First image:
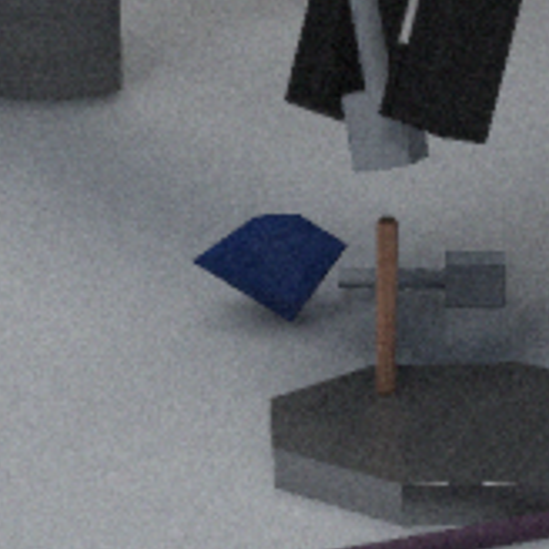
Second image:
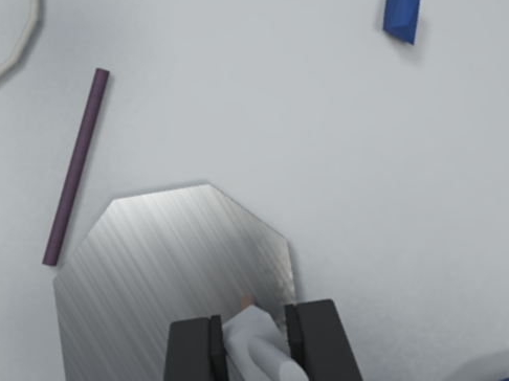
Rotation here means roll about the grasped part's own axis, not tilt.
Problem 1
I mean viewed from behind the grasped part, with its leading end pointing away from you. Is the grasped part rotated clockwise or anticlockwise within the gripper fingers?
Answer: anticlockwise
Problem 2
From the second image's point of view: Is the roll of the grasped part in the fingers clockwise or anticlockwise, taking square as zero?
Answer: anticlockwise
